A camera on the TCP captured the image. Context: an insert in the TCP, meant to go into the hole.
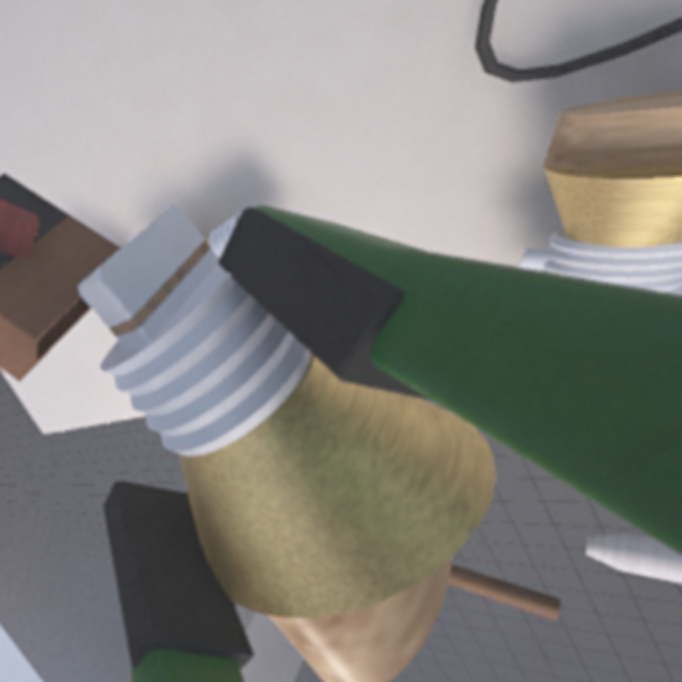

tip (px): [122, 248]
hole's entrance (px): [75, 314]
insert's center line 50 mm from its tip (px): [278, 442]
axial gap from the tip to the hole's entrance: 2.1 mm
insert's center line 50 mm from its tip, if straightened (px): [364, 403]
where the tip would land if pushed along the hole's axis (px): [113, 242]
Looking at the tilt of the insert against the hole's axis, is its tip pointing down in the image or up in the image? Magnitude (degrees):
up, 16 deg
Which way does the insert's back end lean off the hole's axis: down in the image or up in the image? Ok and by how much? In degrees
down, 16 deg
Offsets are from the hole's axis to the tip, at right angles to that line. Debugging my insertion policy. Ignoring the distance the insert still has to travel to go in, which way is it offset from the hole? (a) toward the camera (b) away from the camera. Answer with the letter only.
a
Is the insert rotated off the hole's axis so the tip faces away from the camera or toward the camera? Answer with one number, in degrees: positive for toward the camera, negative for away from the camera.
12
